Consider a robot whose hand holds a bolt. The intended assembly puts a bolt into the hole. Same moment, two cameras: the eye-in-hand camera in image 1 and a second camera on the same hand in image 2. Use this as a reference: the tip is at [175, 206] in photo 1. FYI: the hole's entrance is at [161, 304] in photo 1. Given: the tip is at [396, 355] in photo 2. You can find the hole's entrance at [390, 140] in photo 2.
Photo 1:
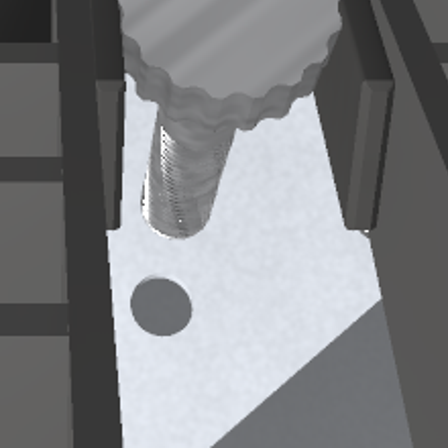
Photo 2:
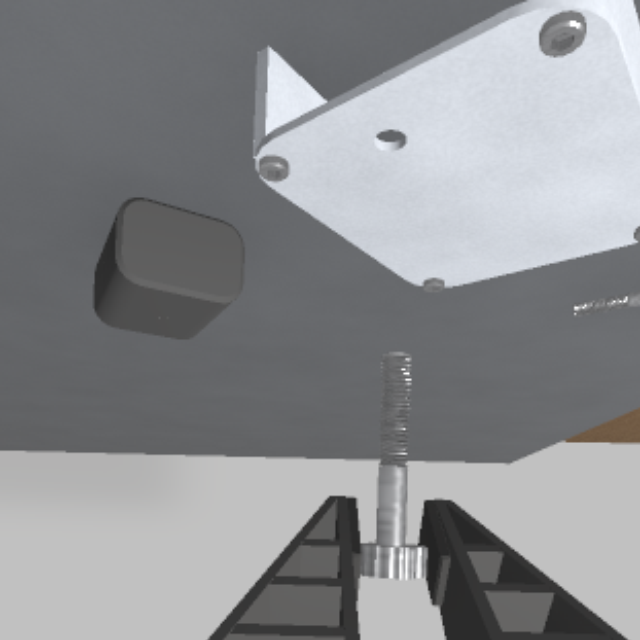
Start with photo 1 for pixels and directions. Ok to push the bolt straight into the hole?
Not yet. Move the bolt 1.9 mm right and 2.0 mm up in the image. Then guide it straight in.
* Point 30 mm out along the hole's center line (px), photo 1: [190, 211]
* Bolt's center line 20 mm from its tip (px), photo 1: [201, 103]
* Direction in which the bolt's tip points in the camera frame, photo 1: [0.00, 0.46, 0.89]
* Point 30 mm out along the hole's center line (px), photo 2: [385, 312]
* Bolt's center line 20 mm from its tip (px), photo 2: [392, 476]
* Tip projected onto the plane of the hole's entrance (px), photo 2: [402, 133]
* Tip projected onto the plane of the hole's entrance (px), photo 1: [141, 326]
